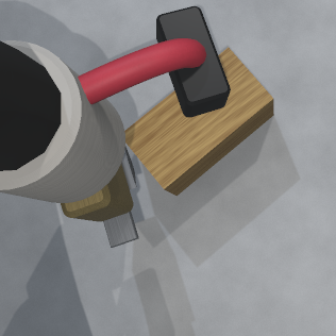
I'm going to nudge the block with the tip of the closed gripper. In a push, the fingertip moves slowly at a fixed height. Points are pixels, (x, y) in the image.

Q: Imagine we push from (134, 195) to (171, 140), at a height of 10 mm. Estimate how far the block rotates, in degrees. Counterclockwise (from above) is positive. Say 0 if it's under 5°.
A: -22
